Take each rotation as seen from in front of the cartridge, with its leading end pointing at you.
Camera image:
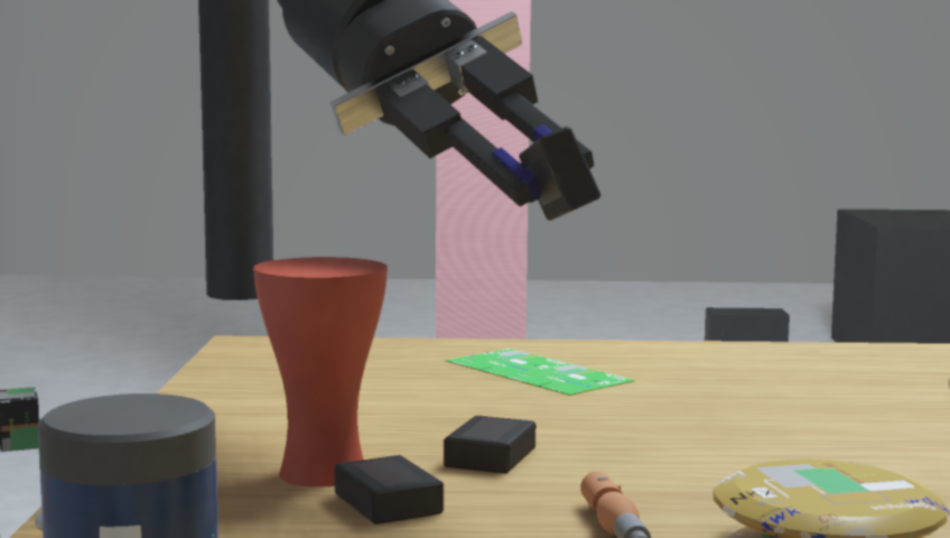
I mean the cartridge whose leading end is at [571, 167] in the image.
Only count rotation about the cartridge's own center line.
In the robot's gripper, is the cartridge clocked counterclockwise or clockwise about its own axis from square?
Clockwise
